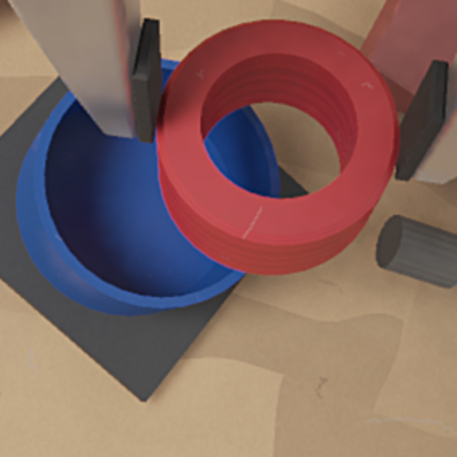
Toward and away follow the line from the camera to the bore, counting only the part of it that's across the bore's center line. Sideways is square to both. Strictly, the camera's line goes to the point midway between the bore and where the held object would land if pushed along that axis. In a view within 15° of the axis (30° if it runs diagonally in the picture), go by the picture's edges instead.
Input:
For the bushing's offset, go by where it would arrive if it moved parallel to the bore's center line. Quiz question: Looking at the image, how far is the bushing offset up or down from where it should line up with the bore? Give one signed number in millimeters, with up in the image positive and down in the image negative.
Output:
-7.1 mm
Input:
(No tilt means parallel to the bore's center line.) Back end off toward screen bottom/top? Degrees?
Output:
Toward screen top, 16.0°
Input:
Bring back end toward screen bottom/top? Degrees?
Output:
Toward screen bottom, 16.0°
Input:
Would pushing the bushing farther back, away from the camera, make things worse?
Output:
Yes
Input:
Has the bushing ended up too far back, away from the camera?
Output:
Yes
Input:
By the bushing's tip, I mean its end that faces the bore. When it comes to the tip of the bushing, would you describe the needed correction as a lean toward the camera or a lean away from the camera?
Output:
Toward
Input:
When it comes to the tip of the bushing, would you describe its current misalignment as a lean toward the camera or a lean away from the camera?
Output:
Away
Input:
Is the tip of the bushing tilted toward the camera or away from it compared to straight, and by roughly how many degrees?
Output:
Away from the camera, 8.4°
